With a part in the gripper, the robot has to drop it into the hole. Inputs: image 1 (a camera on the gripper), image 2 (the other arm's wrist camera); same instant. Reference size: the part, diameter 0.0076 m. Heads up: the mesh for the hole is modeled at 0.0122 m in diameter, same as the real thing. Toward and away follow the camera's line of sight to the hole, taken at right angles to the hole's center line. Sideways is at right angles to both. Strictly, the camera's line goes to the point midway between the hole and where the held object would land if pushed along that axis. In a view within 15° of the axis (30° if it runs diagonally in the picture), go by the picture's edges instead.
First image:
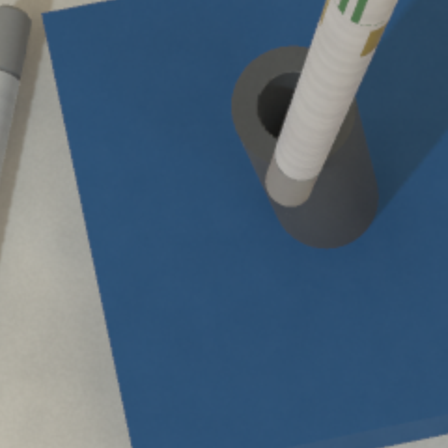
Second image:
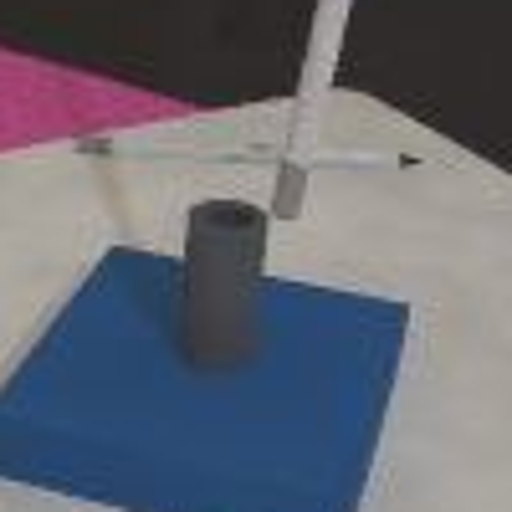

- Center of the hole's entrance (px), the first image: (293, 106)
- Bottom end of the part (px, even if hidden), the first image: (287, 185)
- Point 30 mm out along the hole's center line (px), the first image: (263, 21)
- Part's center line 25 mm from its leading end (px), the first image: (309, 131)
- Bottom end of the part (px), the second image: (283, 217)
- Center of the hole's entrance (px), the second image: (227, 217)
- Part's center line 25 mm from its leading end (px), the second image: (306, 121)
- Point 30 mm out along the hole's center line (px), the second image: (236, 109)
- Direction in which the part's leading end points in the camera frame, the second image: [-0.21, 0.94, 0.27]
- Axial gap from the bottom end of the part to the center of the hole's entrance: 5 mm
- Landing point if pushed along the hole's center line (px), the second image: (281, 233)
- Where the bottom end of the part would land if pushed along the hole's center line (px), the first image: (292, 195)
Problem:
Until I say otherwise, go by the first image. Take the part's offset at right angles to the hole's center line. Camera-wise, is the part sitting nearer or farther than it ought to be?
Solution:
nearer
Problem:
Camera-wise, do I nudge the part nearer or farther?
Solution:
farther
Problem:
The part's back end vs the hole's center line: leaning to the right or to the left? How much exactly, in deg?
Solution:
14.3° right
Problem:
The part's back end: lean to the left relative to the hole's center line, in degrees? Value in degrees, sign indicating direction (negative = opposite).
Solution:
-14.3
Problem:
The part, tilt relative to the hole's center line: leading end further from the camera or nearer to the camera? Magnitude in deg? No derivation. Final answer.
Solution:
7.5° further
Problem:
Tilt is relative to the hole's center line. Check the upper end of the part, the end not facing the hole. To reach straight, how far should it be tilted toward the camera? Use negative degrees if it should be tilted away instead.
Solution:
-7.5°
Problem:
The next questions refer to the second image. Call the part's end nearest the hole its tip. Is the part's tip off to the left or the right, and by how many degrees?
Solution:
The left, 7.9°
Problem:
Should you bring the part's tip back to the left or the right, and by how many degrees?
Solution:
The right, 7.9°
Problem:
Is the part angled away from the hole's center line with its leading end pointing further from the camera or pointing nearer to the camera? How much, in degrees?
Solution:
14.1° nearer
